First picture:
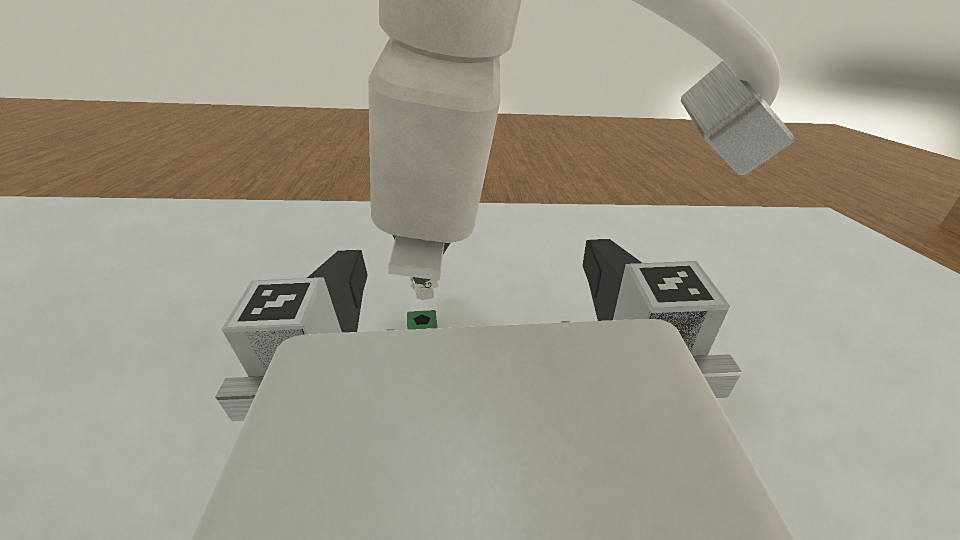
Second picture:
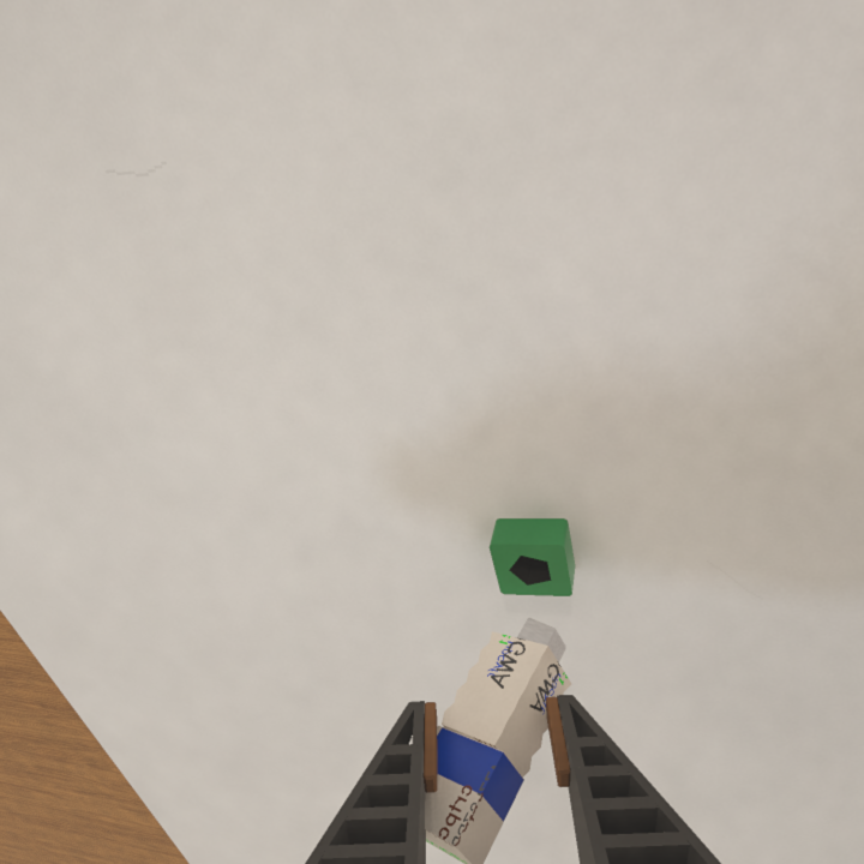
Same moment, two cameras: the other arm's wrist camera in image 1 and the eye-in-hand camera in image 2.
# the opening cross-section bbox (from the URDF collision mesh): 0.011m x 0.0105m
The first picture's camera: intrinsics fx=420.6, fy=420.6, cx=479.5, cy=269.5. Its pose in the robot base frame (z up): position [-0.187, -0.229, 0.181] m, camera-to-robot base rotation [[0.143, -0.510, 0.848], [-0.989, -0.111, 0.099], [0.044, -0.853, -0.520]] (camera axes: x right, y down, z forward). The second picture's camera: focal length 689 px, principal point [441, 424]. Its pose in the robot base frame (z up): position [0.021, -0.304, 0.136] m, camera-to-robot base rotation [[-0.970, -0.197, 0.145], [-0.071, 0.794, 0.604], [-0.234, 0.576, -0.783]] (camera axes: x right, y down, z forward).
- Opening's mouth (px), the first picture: [421, 319]
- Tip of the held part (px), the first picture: [426, 297]
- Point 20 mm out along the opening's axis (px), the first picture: [421, 293]
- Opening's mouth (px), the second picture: [531, 570]
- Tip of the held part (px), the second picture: [544, 633]
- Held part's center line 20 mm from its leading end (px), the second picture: [502, 711]
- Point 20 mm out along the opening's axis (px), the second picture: [519, 634]
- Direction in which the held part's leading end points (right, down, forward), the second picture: [0.52, -0.65, 0.56]
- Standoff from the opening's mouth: 2.15 cm
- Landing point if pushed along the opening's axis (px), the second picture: [554, 563]
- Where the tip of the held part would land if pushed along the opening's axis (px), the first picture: [427, 325]
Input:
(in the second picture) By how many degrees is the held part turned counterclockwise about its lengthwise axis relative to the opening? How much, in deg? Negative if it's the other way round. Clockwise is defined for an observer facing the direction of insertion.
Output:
14
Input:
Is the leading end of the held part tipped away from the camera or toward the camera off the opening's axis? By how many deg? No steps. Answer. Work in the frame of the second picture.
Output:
12° toward
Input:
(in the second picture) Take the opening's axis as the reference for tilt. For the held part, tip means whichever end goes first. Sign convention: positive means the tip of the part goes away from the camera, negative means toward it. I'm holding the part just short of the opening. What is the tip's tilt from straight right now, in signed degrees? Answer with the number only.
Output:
-12
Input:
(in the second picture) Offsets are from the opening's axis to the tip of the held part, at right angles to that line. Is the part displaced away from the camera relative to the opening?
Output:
No
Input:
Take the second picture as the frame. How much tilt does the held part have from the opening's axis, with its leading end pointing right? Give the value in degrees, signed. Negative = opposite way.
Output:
18
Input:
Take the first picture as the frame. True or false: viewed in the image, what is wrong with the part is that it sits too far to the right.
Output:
True
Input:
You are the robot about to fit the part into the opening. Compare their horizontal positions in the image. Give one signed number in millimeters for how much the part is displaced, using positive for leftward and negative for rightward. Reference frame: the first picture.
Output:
-3.1 mm
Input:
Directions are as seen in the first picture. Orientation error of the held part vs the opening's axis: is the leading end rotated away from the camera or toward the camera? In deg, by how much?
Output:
20° toward
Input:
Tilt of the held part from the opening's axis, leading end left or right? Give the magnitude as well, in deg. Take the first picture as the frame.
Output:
7° right
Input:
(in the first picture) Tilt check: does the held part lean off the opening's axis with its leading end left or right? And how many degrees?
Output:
7° right
